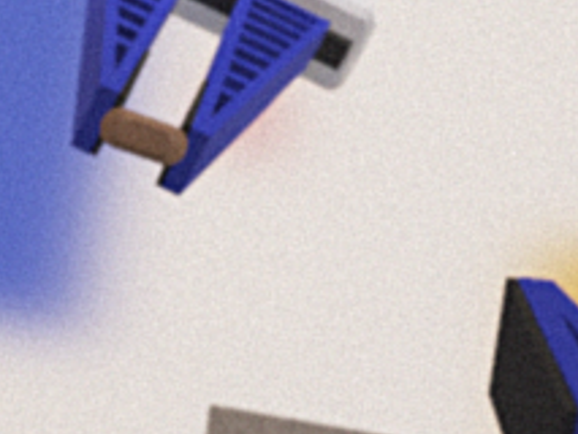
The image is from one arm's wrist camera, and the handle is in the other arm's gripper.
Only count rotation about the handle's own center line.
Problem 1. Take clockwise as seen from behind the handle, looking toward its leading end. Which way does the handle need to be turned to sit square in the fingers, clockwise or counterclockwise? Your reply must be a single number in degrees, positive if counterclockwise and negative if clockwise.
+5.7

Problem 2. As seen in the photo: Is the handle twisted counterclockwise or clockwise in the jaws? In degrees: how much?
Counterclockwise, 5.7°

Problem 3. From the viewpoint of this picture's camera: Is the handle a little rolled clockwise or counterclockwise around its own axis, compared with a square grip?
Counterclockwise

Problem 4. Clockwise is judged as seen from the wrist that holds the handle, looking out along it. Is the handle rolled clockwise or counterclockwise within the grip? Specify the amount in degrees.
Clockwise, 5.7°
